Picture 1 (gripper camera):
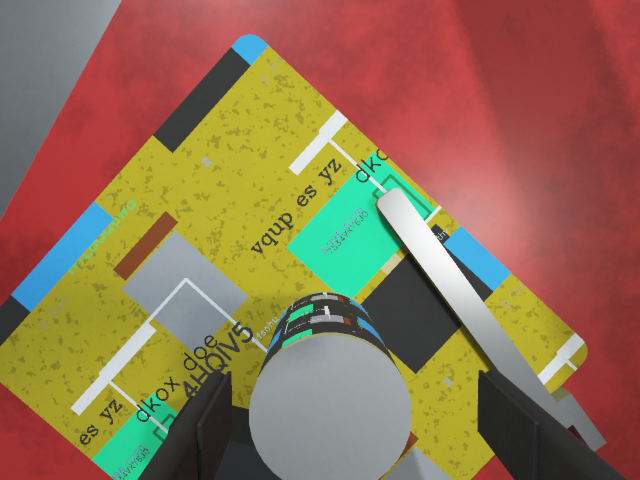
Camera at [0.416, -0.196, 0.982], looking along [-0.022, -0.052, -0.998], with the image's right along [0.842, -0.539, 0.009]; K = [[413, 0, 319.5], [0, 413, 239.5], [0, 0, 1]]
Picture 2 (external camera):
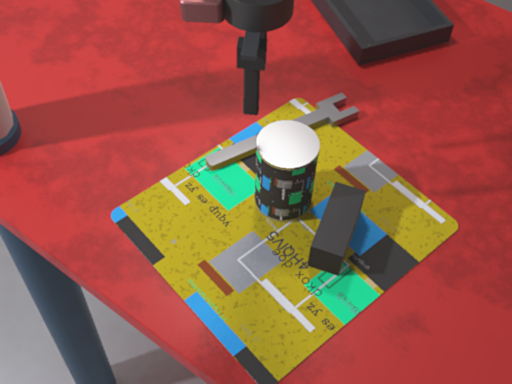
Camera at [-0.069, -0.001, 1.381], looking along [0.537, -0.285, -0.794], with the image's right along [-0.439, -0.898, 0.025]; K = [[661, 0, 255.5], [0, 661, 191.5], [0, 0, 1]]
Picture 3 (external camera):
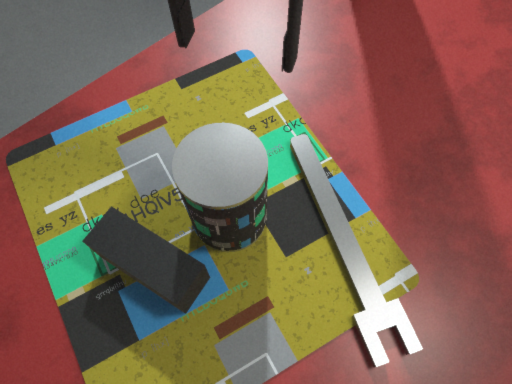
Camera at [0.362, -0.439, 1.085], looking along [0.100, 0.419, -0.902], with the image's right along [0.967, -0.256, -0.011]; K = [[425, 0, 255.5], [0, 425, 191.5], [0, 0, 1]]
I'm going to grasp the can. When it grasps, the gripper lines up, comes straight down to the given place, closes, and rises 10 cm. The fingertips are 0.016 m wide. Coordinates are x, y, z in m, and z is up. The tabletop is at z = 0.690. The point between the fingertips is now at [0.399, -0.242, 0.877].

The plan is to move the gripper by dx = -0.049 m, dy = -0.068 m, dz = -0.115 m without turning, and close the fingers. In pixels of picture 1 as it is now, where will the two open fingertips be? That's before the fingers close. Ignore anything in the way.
[268, 456] and [384, 455]

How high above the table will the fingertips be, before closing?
0.072 m

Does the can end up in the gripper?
No

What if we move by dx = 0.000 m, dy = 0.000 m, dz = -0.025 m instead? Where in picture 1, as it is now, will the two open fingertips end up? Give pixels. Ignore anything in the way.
[247, 367] and [447, 365]

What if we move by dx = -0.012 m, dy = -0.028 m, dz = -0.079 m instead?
[280, 389] and [420, 388]
